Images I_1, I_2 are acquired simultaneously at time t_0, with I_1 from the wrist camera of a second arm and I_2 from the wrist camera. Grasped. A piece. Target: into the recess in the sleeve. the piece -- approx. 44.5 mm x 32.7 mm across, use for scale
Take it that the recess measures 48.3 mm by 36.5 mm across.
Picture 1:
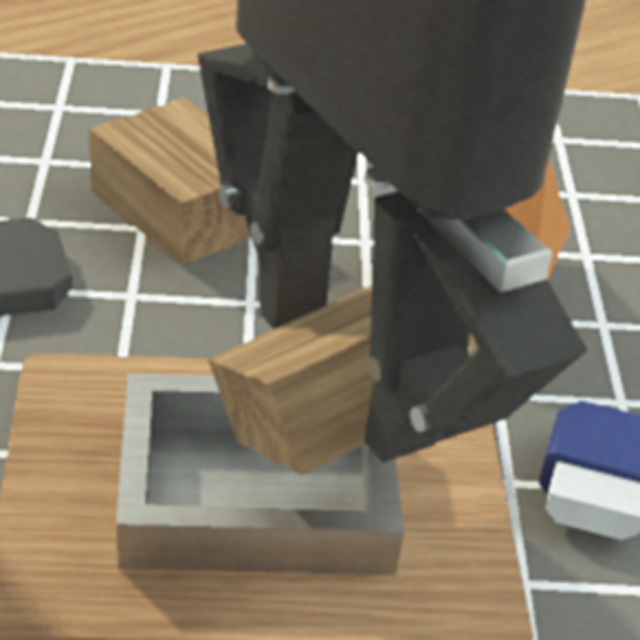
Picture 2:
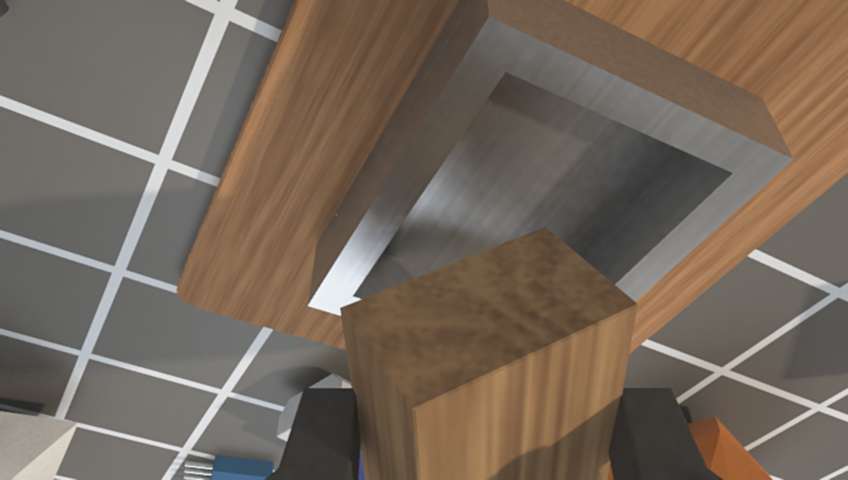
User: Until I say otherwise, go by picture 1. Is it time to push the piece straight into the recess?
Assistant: No. Swing the piece's back end 24° to the right and 21° toward the viewer, pivoting on its leading end. Twist it 27° clockwise, as seen from its back end. Shift the piece 0.020 m to the left. Then push it straight in.
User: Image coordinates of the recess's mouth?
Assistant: (259, 448)
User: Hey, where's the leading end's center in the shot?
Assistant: (358, 414)
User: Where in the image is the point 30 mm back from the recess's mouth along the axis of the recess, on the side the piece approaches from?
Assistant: (267, 339)
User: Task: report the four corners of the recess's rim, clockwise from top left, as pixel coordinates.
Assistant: (151, 390), (363, 396), (375, 511), (144, 504)
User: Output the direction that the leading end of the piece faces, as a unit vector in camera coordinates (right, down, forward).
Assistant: [0.32, 0.87, 0.38]
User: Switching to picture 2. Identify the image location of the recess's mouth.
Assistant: (526, 239)
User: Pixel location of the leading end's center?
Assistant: (450, 374)
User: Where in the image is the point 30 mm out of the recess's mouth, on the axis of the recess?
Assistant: (549, 415)
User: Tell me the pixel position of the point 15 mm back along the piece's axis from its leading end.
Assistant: (505, 442)
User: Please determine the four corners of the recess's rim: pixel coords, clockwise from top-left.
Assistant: (505, 71), (733, 173), (541, 354), (352, 296)
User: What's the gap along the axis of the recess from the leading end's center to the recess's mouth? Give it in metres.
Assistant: 0.013 m
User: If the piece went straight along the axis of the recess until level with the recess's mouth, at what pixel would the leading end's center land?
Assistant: (448, 310)
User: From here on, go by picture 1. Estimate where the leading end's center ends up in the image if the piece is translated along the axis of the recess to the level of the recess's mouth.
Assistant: (352, 458)
